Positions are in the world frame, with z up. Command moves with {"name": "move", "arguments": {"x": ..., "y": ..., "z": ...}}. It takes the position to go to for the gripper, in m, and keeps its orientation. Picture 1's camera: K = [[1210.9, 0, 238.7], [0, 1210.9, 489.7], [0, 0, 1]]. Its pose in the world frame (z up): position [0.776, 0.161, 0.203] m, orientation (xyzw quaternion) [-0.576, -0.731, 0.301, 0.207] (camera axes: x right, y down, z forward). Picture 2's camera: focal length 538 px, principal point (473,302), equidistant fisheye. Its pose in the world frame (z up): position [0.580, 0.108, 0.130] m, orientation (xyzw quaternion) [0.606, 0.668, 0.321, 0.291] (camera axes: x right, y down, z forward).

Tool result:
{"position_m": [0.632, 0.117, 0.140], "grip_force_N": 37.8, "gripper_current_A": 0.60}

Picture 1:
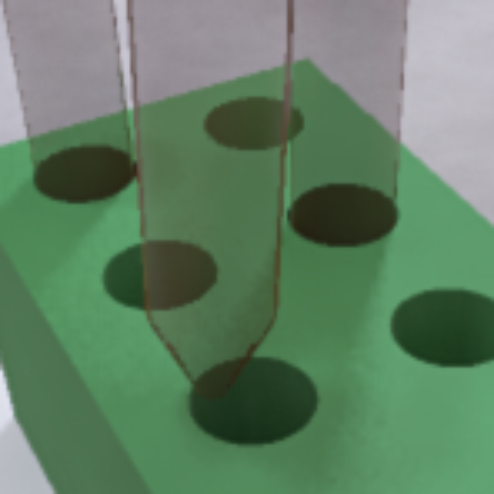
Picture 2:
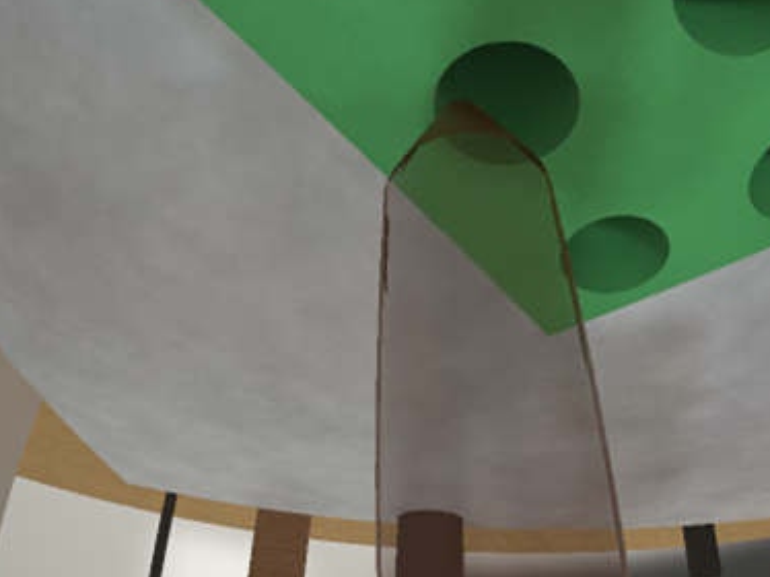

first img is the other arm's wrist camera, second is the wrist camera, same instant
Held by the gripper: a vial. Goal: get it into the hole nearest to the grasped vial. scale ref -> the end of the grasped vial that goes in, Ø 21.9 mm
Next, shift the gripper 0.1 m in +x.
{"name": "move", "arguments": {"x": 0.732, "y": 0.117, "z": 0.140}}

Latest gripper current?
0.60 A
